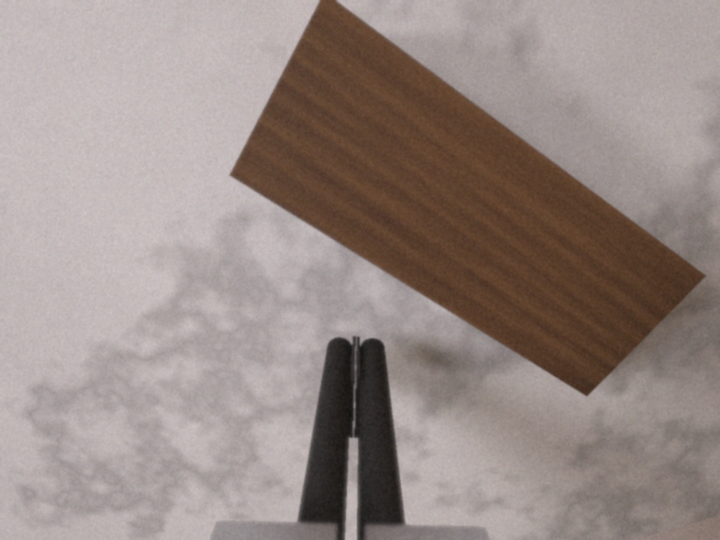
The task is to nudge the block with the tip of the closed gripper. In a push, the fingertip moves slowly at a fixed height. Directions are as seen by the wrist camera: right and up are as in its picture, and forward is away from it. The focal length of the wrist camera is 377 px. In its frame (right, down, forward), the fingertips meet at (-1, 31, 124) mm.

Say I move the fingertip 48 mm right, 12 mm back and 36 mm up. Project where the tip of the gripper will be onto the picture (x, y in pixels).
(516, 251)

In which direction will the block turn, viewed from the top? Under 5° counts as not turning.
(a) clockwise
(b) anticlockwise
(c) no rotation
b
